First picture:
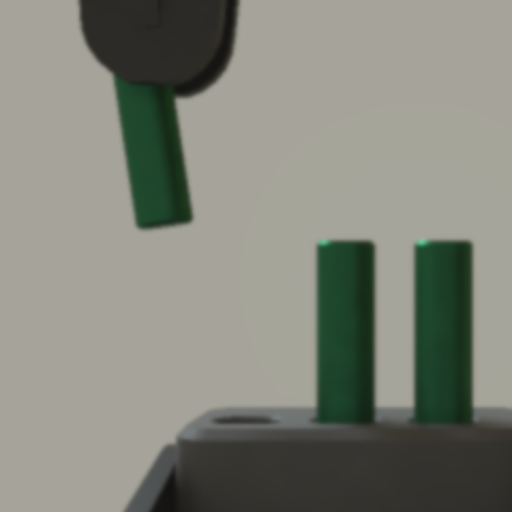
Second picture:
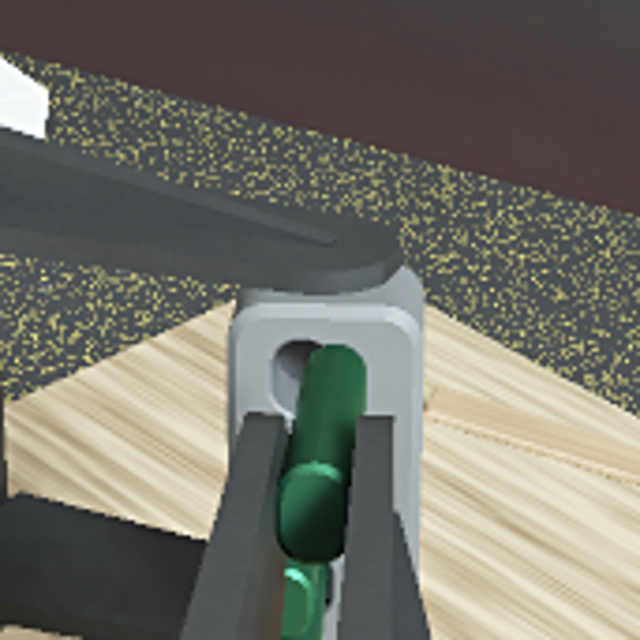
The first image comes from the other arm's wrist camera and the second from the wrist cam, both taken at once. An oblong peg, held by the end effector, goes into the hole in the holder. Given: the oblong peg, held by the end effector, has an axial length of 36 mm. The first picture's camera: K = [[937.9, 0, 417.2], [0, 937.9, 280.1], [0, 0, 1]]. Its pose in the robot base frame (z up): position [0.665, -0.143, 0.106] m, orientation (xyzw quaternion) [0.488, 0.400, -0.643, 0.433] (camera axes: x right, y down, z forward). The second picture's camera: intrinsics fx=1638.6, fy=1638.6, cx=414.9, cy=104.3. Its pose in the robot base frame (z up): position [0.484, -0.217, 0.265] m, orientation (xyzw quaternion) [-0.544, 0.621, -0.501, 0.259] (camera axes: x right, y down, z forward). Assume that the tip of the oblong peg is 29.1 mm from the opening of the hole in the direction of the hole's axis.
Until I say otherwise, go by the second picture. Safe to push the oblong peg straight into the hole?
No. Tilt the oblong peg's tail end 9° away from the viewer, pivoting on its tip. Shift the oblong peg 3.9 mm to the left and 14.4 mm away from the viewer. Then push it straight in.
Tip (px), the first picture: (165, 226)
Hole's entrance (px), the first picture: (248, 419)
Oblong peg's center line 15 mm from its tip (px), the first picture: (150, 130)
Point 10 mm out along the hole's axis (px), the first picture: (248, 352)
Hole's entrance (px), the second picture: (301, 379)
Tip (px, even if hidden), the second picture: (335, 383)
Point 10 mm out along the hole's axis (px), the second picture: (295, 416)
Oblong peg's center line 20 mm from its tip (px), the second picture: (325, 449)
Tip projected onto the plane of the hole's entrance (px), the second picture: (349, 276)
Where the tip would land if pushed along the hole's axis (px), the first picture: (165, 414)
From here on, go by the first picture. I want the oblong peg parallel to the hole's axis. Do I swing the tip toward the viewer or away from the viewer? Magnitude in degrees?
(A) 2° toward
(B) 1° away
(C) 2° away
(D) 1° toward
C
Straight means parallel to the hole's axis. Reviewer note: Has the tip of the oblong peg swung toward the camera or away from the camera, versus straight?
The tip has swung 2° toward the camera.
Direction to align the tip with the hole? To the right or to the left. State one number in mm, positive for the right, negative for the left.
12.2
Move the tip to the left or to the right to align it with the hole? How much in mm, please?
Right, 12.2 mm
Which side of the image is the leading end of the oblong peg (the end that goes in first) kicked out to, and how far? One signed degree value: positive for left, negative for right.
-8°
